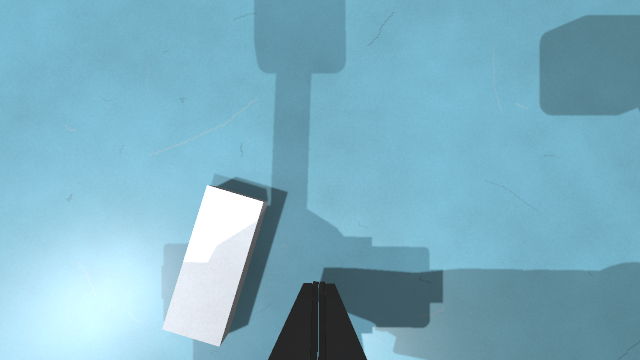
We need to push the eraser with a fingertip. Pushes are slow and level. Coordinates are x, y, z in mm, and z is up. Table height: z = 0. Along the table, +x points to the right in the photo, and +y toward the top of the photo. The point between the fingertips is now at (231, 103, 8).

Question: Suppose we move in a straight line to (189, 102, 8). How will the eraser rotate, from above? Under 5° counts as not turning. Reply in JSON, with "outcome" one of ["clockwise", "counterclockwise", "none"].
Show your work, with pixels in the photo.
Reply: The push goes from (318, 294) to (218, 298).
In the photo, it goes mostly left.
The center of mass is at (218, 261).
The push's line passes below the center of mass.
Pushing left, below the center of mass, turns it clockwise.
Answer: {"outcome": "clockwise"}

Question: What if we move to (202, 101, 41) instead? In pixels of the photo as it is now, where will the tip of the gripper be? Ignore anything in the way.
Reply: (229, 330)

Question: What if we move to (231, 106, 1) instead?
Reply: (318, 284)

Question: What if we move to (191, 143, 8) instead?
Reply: (224, 199)

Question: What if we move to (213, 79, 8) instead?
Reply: (276, 356)
